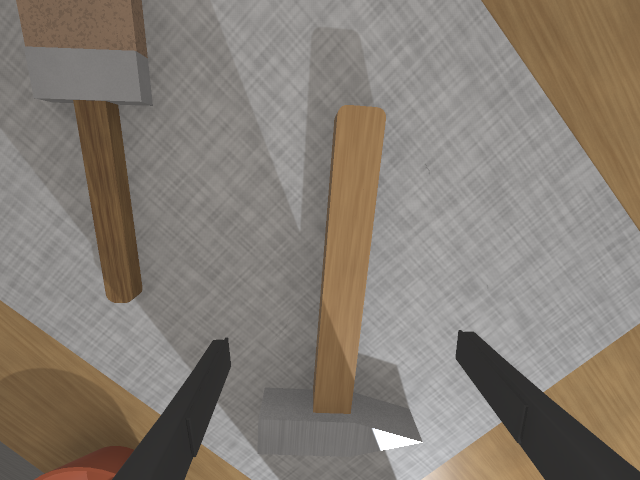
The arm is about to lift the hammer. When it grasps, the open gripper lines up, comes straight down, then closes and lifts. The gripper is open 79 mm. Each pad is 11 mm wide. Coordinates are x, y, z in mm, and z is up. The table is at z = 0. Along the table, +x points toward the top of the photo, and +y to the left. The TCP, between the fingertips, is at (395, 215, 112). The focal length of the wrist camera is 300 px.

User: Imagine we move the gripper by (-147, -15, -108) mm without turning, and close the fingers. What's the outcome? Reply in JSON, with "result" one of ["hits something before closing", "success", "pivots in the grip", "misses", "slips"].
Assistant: {"result": "hits something before closing"}
